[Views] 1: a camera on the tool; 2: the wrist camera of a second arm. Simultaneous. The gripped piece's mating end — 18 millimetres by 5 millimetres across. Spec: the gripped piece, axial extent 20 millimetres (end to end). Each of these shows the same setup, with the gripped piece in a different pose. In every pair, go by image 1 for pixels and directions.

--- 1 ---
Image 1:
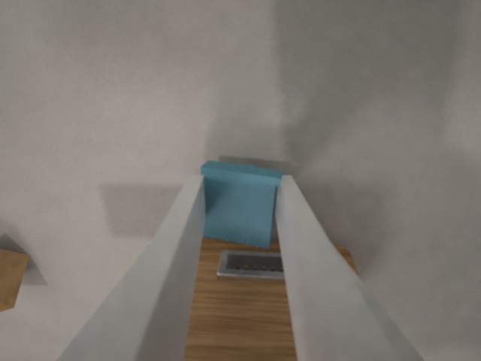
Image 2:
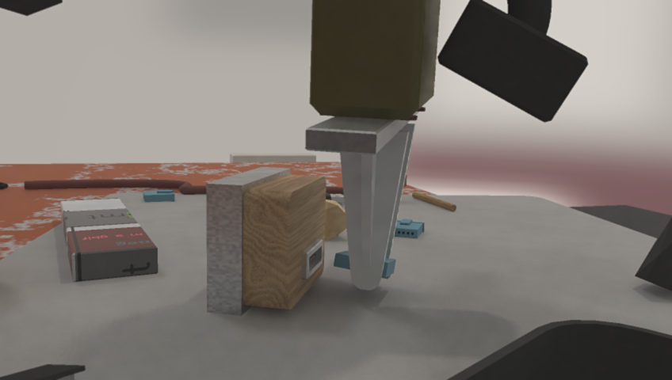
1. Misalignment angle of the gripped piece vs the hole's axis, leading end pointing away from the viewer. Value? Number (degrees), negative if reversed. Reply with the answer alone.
-6

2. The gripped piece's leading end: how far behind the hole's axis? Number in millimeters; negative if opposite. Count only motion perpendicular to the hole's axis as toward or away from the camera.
0.9

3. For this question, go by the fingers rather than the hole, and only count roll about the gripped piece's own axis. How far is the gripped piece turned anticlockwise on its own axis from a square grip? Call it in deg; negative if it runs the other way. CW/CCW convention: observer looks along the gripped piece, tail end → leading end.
-15

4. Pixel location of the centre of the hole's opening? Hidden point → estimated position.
[259, 263]

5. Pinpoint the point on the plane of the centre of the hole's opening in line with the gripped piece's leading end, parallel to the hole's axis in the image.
[237, 260]

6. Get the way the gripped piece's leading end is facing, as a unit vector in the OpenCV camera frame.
[-0.06, 0.92, 0.38]

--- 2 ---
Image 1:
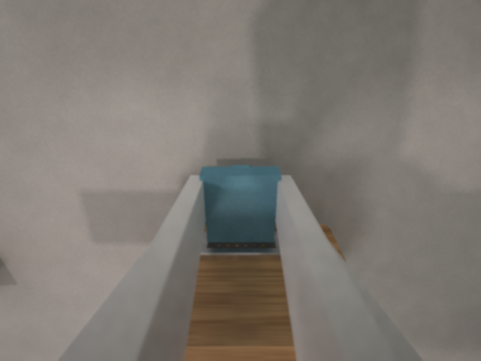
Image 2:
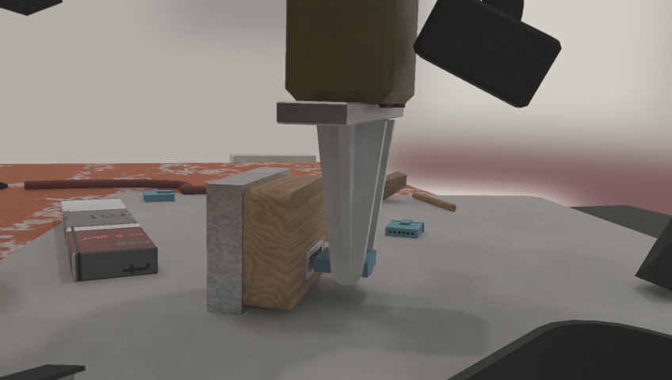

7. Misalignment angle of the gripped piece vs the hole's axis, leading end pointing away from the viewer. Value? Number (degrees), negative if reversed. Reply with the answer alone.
0

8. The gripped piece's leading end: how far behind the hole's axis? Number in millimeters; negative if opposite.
0.0

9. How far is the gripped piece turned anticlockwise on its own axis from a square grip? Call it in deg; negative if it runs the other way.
0

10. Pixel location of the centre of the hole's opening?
[241, 241]

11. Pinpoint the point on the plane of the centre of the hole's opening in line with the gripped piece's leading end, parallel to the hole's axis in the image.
[240, 241]

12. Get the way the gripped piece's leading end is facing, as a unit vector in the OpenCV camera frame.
[0.00, 0.89, 0.45]
